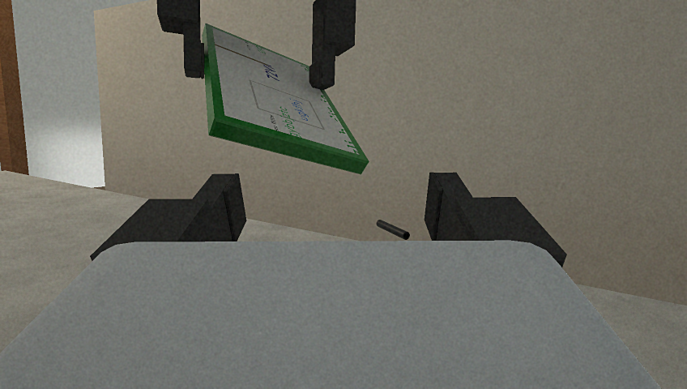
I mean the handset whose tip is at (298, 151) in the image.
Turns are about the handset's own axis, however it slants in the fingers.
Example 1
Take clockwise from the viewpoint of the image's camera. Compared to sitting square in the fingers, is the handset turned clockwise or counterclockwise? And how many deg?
clockwise, 15°
